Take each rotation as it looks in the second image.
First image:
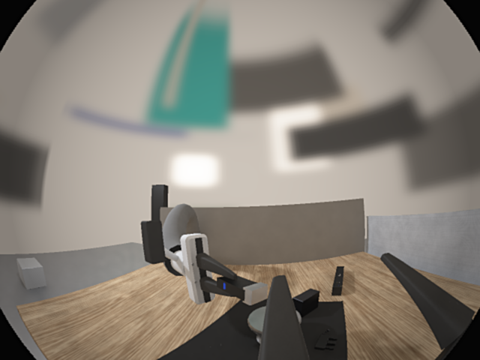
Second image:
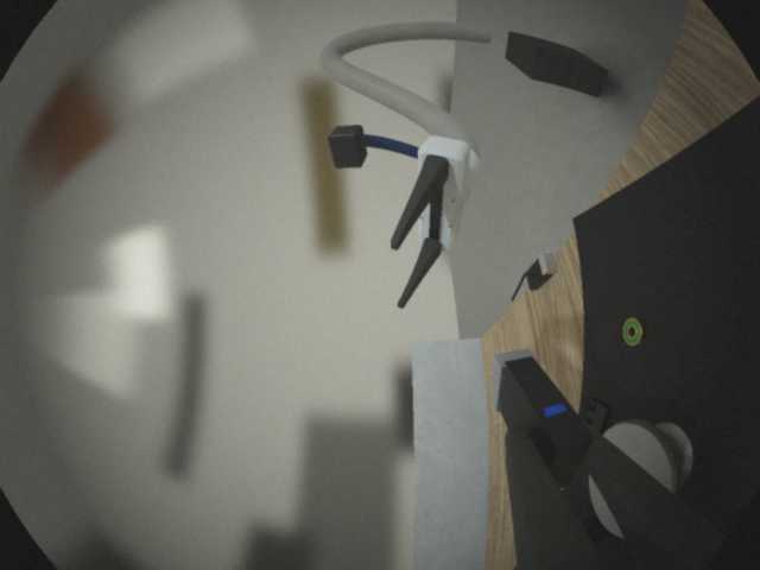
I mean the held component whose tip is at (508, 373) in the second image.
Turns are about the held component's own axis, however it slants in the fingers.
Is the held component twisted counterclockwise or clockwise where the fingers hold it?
Counterclockwise
